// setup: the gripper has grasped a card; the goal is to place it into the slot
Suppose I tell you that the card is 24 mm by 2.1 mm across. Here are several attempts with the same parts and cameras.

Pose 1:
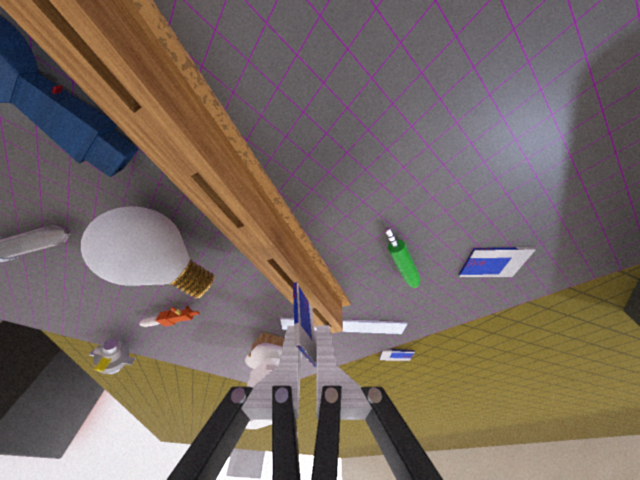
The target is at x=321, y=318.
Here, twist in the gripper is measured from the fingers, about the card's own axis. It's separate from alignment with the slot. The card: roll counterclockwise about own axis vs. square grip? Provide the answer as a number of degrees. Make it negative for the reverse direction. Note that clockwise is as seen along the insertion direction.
+19

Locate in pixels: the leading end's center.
x=303, y=295

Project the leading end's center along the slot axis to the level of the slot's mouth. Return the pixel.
x=303, y=291

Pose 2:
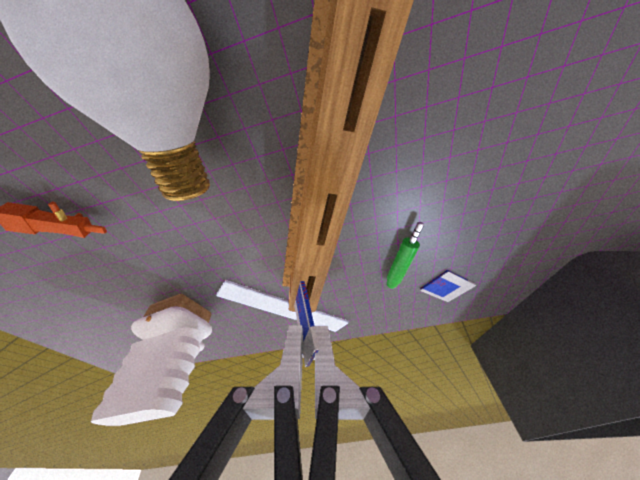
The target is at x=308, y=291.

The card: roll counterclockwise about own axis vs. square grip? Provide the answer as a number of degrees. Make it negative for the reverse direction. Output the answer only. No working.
-11

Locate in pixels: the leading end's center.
x=298, y=293

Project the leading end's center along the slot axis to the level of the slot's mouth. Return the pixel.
x=298, y=289

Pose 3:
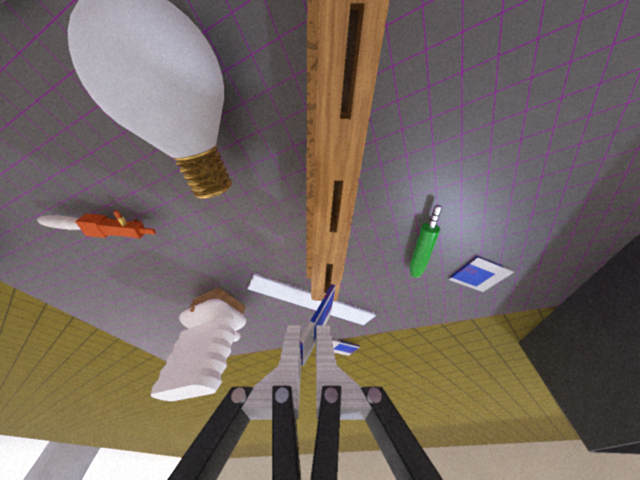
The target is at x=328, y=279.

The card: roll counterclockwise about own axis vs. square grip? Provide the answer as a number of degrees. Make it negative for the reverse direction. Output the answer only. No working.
-2

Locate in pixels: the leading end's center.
x=331, y=298

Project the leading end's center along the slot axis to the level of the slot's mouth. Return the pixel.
x=331, y=281

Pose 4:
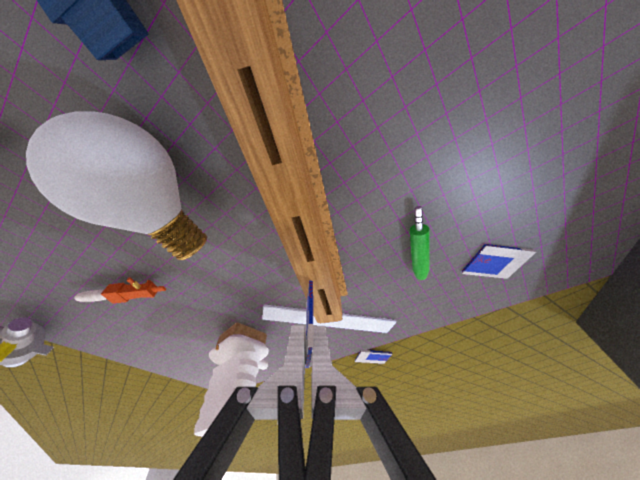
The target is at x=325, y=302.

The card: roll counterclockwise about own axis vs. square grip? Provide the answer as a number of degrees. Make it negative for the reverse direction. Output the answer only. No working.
-5

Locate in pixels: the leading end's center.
x=309, y=294

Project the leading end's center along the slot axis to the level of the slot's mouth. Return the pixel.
x=309, y=293

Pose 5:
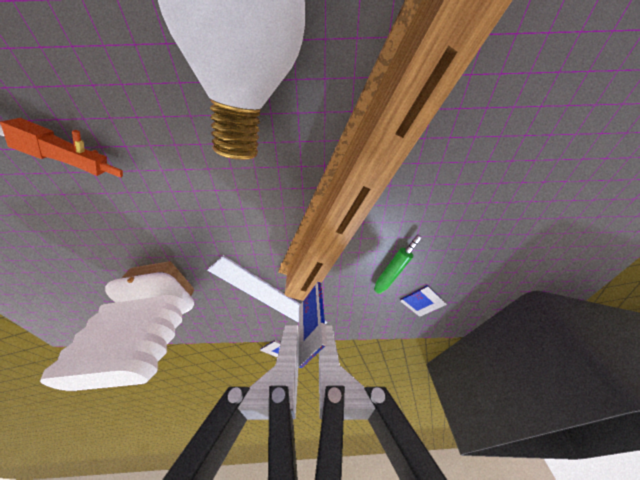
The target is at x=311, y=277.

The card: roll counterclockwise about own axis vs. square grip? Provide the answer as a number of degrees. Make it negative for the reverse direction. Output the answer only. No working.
-26

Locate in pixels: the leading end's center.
x=309, y=295

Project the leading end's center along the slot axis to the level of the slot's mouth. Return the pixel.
x=309, y=280

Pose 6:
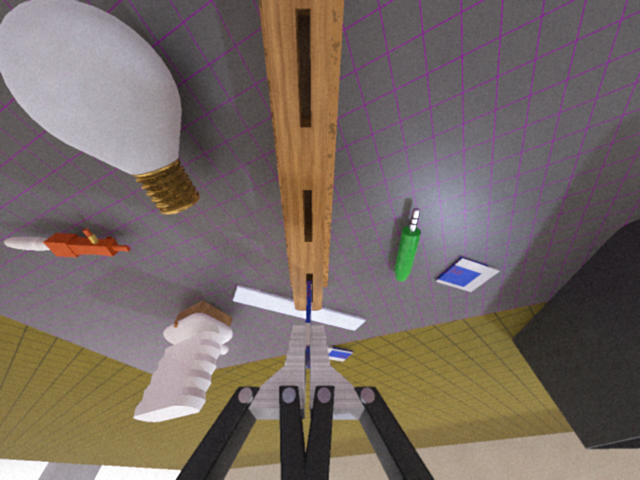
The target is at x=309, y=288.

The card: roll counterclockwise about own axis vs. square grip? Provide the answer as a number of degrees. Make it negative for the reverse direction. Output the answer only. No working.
0

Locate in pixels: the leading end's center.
x=309, y=295

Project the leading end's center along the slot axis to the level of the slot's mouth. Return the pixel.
x=309, y=288

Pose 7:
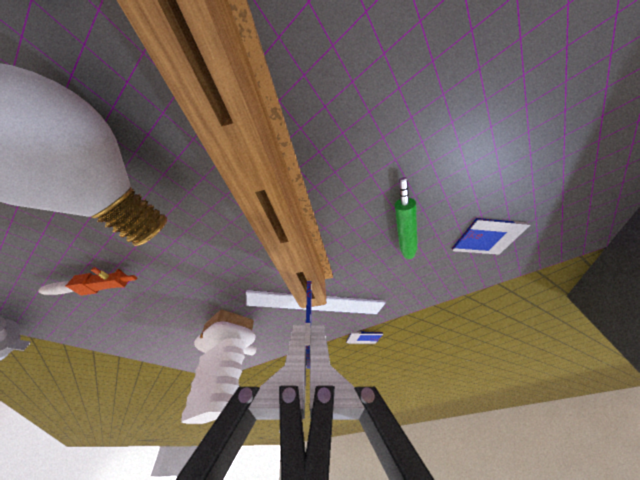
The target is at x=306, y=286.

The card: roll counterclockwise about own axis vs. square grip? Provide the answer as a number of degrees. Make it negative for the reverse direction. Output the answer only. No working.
0

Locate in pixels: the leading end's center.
x=309, y=295

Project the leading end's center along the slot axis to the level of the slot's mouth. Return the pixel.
x=309, y=292

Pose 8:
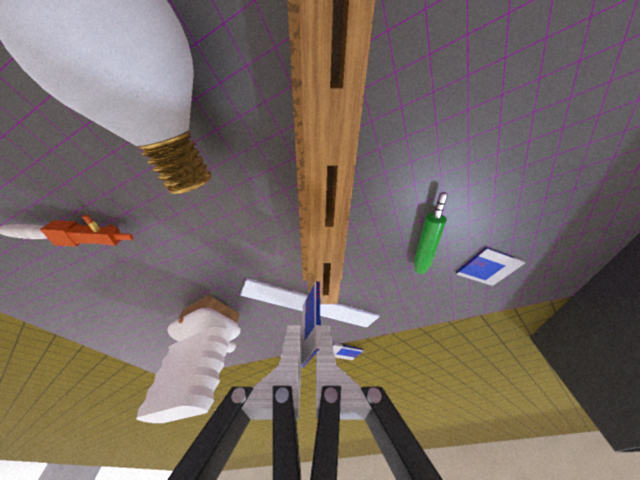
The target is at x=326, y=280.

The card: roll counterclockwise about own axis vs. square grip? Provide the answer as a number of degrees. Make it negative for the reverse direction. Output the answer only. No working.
-18

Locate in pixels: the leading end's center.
x=310, y=294

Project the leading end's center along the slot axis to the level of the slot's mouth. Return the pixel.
x=310, y=291
